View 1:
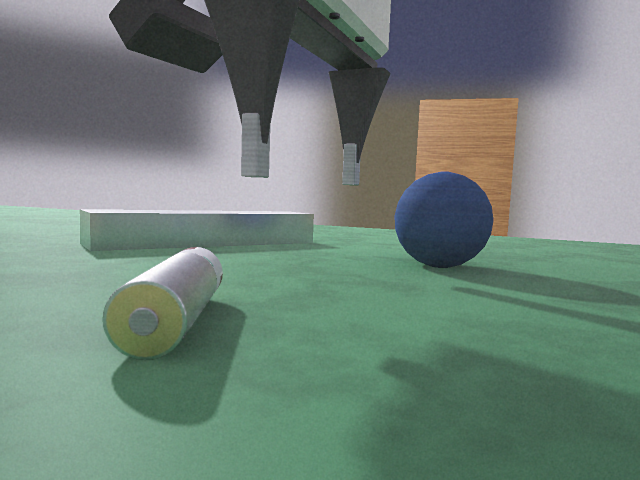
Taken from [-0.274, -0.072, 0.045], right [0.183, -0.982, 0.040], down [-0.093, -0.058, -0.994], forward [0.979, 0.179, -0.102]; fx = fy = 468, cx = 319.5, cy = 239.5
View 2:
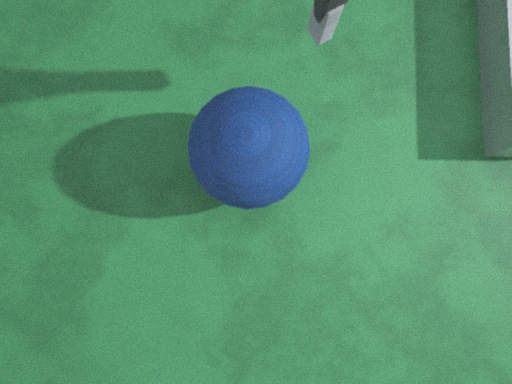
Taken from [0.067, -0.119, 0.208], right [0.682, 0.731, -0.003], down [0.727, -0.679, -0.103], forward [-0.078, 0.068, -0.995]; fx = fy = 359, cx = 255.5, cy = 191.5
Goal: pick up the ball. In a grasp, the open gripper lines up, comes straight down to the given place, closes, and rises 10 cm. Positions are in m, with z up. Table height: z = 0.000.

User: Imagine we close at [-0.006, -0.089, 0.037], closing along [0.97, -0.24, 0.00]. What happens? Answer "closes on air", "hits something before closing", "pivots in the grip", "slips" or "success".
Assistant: hits something before closing
